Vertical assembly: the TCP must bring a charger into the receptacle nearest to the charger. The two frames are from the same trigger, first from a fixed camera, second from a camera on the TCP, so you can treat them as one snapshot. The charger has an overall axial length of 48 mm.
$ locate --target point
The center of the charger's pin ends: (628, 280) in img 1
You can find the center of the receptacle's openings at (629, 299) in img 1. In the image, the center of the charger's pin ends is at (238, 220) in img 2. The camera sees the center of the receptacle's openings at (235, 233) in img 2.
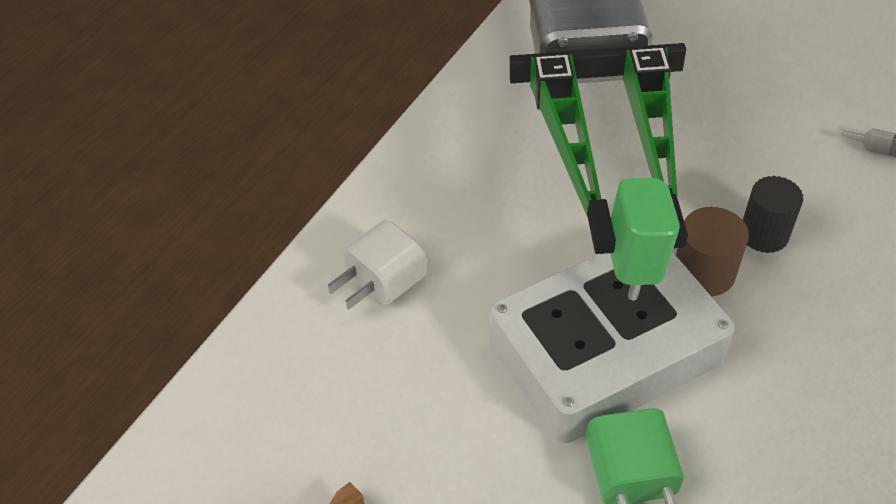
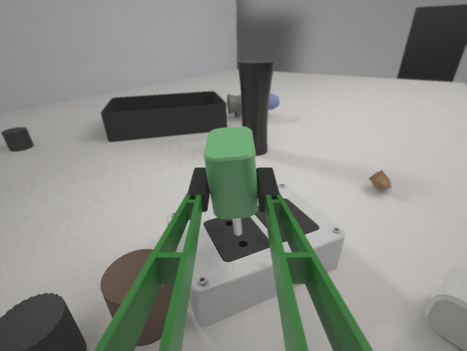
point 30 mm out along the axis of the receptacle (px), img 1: (637, 258)
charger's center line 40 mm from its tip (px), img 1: (645, 217)
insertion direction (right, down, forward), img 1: [0.01, 0.62, 0.78]
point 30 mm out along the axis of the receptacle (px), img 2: (235, 188)
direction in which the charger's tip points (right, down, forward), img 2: [0.09, 0.84, 0.53]
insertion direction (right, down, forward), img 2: [0.02, 0.88, 0.48]
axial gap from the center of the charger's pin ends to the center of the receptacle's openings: 11.0 mm
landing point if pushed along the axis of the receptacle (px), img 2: (238, 236)
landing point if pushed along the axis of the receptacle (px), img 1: (625, 295)

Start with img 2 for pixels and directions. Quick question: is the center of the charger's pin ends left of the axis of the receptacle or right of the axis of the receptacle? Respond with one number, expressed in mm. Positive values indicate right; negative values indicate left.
1.3

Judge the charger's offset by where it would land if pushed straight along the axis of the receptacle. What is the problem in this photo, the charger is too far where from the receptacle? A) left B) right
B

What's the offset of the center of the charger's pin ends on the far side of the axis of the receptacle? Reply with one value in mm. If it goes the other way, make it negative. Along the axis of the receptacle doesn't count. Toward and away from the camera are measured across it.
-2.4

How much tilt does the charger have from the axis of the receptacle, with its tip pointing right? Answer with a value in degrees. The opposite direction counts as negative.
4

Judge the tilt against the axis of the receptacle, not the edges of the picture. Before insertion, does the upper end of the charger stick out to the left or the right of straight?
left

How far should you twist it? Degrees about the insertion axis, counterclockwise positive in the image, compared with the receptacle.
+25

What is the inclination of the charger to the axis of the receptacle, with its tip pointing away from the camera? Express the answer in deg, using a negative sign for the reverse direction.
4

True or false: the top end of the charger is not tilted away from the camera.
True

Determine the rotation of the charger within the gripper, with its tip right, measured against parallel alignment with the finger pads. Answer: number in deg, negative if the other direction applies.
5
